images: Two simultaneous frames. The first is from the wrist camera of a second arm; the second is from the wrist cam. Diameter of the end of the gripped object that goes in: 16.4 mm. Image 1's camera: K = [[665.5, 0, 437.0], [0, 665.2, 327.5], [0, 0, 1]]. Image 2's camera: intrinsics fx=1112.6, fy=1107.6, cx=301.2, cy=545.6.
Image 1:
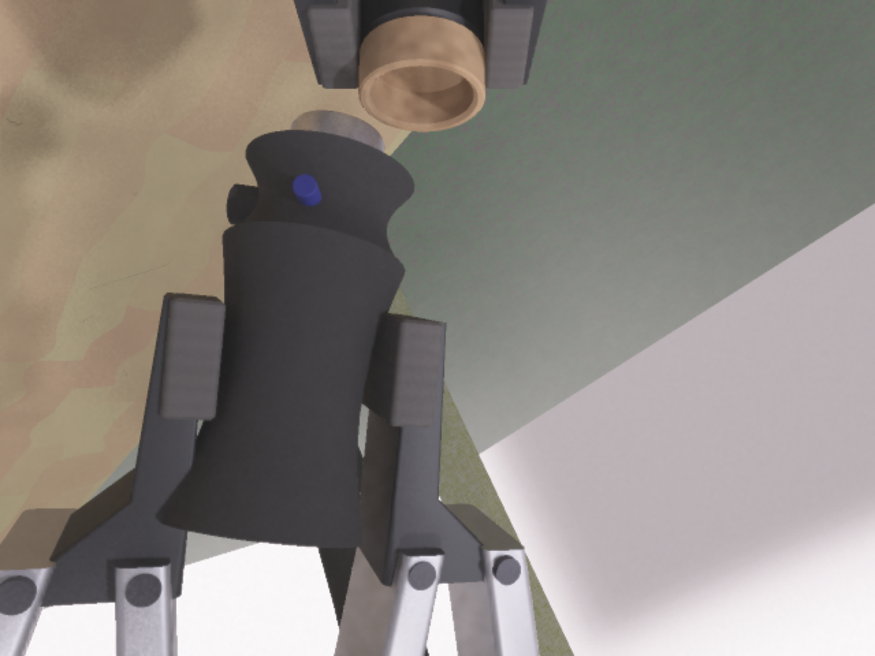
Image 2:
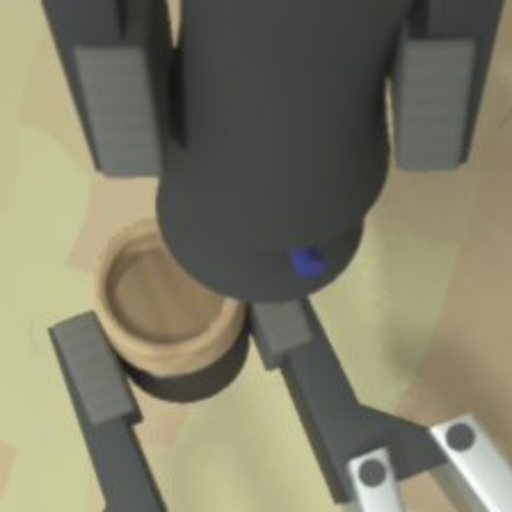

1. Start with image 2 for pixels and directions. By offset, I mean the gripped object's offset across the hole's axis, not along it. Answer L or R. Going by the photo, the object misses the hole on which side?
R

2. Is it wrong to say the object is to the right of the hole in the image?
No

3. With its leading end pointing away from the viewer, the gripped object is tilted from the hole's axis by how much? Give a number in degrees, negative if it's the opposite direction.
-1

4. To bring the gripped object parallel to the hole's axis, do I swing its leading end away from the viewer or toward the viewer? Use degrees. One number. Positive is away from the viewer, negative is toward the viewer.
1

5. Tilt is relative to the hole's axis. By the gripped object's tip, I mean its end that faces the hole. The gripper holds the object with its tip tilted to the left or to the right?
The tip is tilted to the left.

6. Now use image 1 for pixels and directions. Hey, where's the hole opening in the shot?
(421, 100)

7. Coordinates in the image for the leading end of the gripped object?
(338, 135)

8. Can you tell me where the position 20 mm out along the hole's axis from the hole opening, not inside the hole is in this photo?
(421, 203)

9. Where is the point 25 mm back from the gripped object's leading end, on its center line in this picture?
(312, 271)

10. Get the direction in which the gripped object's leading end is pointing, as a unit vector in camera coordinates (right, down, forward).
[0.14, -0.96, 0.23]

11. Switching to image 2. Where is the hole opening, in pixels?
(165, 283)

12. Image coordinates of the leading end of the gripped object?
(257, 236)

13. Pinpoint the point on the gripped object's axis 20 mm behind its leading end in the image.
(269, 155)

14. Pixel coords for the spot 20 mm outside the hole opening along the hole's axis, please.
(145, 218)

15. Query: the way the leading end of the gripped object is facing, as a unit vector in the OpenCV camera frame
[-0.11, 0.25, 0.96]

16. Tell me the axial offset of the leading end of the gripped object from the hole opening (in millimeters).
8

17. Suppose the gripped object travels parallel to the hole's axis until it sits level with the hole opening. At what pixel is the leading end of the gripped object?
(260, 262)

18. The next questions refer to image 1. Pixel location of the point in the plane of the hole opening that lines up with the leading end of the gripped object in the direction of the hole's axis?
(340, 92)

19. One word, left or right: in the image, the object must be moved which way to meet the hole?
right

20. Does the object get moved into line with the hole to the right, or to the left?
right
